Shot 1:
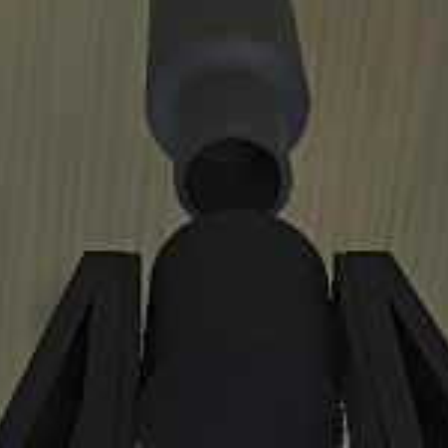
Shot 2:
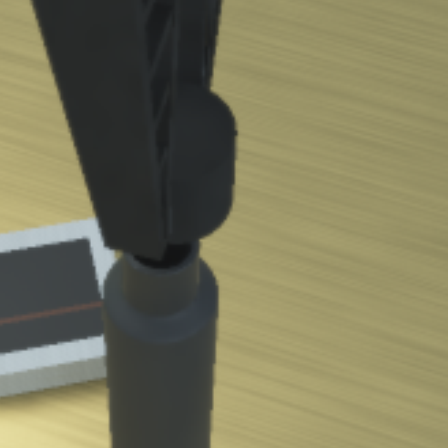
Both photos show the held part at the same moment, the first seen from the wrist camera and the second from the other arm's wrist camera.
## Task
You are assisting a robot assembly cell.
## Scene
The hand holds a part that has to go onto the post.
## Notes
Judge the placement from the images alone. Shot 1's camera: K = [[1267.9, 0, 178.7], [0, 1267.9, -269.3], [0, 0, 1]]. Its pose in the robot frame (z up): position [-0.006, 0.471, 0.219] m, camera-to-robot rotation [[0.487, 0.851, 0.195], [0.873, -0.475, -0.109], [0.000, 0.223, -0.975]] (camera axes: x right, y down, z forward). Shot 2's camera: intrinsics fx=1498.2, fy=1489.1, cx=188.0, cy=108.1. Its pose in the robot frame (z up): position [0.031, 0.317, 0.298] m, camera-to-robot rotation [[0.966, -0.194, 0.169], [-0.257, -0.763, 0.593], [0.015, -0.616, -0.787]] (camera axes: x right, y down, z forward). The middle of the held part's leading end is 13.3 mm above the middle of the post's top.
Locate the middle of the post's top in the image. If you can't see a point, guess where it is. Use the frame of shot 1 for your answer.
(233, 182)
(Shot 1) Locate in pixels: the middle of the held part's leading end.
(239, 287)
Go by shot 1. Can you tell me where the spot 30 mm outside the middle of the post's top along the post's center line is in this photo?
(248, 396)
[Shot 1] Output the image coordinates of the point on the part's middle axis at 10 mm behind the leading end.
(239, 363)
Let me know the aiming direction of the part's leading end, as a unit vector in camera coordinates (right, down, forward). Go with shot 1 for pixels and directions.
[0.04, -0.22, 0.97]
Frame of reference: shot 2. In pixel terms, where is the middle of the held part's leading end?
(176, 196)
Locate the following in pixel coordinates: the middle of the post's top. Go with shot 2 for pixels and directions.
(160, 241)
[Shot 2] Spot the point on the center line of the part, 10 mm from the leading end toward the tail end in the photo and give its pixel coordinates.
(176, 158)
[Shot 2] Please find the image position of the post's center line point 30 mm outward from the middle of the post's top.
(160, 124)
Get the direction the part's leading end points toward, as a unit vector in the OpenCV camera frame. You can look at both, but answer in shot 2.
[0.00, 0.58, 0.81]
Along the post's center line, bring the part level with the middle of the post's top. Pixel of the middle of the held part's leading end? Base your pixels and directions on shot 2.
(175, 244)
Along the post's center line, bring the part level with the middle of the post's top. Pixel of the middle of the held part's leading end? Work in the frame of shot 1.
(233, 203)
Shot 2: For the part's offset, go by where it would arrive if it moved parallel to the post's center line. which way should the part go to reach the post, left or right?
left
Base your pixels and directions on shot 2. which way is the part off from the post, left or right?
right
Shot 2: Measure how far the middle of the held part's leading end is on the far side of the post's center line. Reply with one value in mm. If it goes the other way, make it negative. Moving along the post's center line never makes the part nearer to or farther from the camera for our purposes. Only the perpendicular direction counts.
-1
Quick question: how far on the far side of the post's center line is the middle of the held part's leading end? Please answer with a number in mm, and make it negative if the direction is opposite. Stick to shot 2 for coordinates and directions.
-1
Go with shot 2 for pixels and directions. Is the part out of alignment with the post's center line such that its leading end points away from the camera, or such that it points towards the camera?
away
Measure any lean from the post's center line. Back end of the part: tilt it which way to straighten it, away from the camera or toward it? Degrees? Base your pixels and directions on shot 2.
Away from the camera, 3°
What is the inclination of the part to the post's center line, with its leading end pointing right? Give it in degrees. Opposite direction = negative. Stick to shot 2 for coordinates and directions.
1
